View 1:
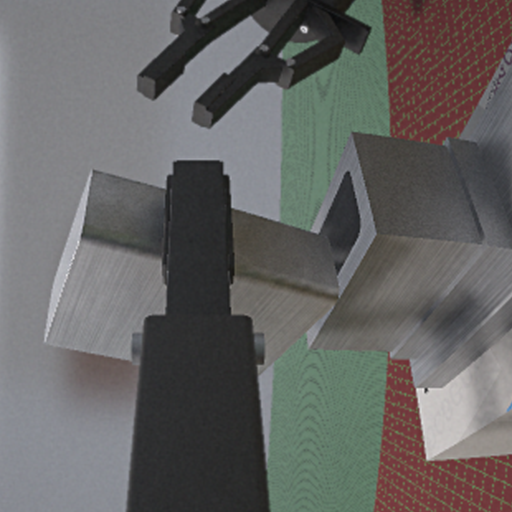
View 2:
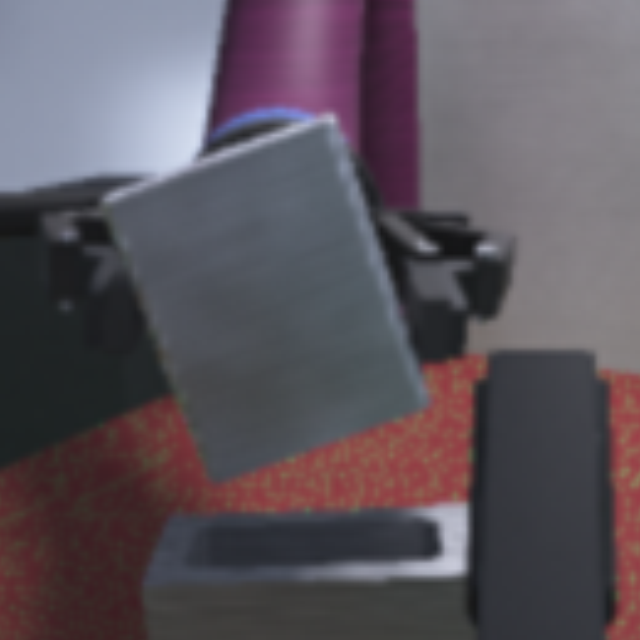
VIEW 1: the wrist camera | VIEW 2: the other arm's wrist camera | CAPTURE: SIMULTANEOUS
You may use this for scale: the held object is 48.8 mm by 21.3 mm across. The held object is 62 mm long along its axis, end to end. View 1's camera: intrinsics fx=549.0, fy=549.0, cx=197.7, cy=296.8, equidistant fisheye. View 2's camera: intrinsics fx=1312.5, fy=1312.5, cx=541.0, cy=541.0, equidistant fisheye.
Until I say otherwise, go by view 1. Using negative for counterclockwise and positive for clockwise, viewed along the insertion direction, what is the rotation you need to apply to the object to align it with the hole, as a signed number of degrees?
+5°
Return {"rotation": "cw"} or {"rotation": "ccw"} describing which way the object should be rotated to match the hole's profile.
{"rotation": "cw"}
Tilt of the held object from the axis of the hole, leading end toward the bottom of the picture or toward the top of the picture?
down
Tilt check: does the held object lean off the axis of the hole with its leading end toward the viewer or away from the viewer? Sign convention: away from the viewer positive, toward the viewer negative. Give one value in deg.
14
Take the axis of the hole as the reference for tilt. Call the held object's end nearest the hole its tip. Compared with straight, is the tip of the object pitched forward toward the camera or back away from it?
The tip is pitched back away from the camera.
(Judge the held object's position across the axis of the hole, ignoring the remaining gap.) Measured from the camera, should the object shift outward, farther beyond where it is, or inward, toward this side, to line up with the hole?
Outward
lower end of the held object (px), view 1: x=286, y=314
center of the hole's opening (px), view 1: x=329, y=249
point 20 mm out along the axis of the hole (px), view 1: x=265, y=244
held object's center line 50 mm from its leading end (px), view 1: x=110, y=274
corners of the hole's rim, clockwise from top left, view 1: x=348, y=164, x=362, y=228, x=311, y=322, x=305, y=264
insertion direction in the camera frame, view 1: [1.00, 0.05, 0.08]
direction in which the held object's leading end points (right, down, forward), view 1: [0.92, 0.21, 0.32]
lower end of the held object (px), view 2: x=319, y=432
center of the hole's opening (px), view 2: x=314, y=542
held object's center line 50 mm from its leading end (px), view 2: x=237, y=210
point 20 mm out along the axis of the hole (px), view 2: x=309, y=446
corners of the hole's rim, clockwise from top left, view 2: x=196, y=525, x=439, y=517, x=444, y=560, x=181, y=569
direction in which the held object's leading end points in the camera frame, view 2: [0.28, 0.87, 0.41]
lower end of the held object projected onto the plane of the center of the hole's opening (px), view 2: x=322, y=501
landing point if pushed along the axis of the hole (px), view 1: x=338, y=316
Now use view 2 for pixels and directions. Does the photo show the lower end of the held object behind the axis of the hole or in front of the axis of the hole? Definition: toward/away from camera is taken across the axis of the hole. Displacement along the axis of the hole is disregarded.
behind
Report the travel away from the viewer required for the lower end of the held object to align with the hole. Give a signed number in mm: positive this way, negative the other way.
-23.0
